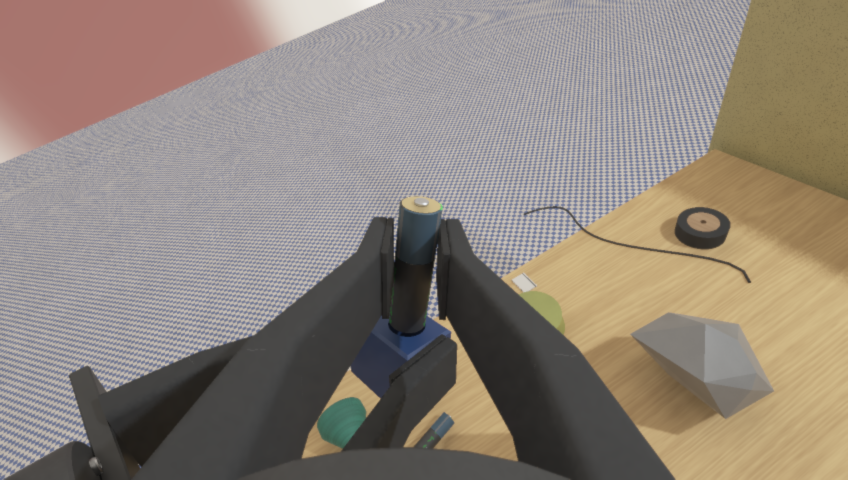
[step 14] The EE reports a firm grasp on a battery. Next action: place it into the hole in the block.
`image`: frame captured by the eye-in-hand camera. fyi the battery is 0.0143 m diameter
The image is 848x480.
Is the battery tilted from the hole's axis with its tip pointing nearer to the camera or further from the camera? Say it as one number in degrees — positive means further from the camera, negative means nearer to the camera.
3
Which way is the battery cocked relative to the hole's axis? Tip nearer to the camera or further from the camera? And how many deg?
Further, 3 degrees
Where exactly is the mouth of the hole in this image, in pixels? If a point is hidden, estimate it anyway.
(406, 324)
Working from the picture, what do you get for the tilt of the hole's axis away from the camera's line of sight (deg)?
51 degrees
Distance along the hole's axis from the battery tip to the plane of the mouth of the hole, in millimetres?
1.7 mm
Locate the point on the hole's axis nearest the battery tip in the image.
(407, 320)
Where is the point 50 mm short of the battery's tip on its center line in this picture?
(421, 204)
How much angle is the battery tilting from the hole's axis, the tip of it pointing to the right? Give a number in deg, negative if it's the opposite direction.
-2
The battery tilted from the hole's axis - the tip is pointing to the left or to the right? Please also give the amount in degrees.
Left, 2 degrees
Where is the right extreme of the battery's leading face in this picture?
(425, 322)
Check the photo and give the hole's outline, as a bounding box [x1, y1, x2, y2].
[388, 312, 425, 336]
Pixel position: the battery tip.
(407, 321)
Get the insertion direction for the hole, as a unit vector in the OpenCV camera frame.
[-0.07, 0.89, 0.45]
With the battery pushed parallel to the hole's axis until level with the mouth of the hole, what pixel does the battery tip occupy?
(407, 324)
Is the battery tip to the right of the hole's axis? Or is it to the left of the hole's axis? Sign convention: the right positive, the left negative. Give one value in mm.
0.1
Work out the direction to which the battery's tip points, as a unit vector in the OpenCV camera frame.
[-0.11, 0.87, 0.49]
